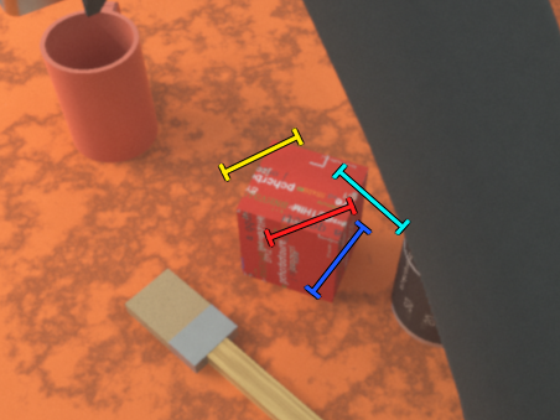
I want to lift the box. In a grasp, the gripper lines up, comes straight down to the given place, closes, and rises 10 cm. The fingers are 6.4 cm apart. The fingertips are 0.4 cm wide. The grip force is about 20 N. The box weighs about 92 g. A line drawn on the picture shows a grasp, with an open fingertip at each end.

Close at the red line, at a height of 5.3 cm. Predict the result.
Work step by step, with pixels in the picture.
Open fingertips: (269, 238) and (351, 206)
Way in: a finger hits the box at (269, 216).
Answer: A finger hits the box on the way in.
